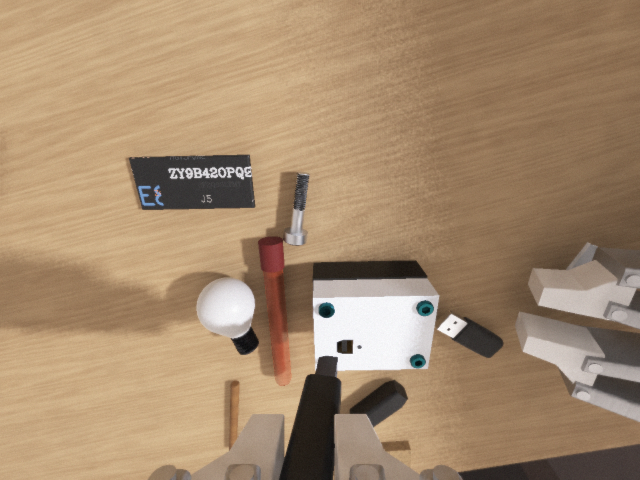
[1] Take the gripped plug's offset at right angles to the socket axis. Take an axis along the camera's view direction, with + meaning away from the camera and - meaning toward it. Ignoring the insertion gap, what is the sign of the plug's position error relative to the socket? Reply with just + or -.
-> -

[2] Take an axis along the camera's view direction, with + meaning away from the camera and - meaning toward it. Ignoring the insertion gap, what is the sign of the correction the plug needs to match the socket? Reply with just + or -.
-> +

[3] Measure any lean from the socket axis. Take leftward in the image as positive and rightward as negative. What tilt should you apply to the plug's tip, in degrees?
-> 9.0°

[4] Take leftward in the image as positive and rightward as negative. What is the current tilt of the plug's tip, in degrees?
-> -9.0°

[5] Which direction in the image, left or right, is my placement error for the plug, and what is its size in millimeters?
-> Left, 7.3 mm

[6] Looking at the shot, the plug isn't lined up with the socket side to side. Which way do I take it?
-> Right

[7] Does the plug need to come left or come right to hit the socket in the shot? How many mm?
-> Right, 7.3 mm

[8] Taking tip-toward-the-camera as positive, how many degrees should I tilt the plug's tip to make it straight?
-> 3.1 degrees
